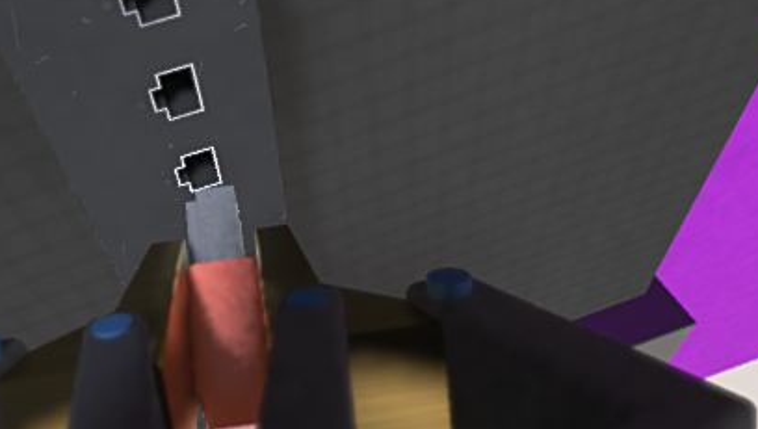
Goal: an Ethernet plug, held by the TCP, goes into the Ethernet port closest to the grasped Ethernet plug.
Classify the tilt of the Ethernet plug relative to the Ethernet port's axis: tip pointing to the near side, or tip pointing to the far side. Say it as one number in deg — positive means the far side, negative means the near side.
-7
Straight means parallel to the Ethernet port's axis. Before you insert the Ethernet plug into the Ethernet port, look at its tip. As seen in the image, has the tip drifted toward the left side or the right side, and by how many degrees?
The right side, 11 degrees
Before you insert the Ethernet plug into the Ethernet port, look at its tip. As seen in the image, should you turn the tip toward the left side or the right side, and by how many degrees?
The left side, 11 degrees
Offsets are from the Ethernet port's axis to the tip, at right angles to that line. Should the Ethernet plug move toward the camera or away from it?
toward
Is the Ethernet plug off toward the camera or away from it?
away
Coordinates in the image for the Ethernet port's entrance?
[180, 93]
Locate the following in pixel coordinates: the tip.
[218, 204]
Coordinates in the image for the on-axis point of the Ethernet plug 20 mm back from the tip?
[229, 309]
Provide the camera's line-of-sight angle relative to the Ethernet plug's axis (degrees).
58 degrees
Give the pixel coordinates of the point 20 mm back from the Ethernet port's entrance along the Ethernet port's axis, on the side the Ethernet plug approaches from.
[203, 158]
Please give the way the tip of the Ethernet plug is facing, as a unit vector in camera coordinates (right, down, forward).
[-0.10, -0.83, 0.55]
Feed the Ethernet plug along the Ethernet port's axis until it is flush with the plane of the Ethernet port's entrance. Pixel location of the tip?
[181, 99]
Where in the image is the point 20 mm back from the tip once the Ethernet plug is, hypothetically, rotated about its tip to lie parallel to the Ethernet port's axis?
[250, 296]
